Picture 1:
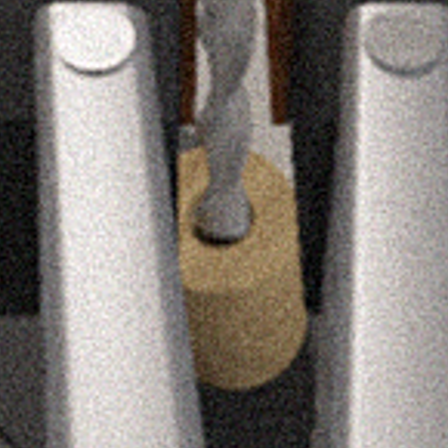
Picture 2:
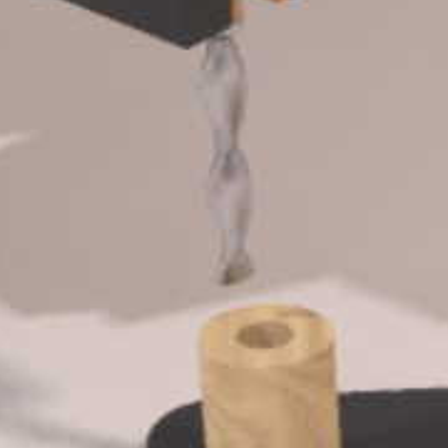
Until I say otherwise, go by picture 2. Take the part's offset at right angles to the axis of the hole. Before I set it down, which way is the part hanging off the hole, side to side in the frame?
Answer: Left
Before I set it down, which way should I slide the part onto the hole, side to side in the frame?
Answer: Right
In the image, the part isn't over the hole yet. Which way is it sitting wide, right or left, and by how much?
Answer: Left, 3.1 mm
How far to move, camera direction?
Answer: 2.9 mm toward the camera.
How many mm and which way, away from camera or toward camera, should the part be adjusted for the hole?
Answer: 2.9 mm toward the camera.
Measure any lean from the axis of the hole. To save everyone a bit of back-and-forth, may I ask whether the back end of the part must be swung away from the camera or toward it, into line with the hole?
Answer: Away
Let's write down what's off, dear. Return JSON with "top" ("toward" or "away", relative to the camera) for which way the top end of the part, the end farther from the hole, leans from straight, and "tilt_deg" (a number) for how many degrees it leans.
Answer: {"top": "toward", "tilt_deg": 8}
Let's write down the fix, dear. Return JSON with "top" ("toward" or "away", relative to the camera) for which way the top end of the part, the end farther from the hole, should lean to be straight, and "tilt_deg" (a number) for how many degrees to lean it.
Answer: {"top": "away", "tilt_deg": 8}
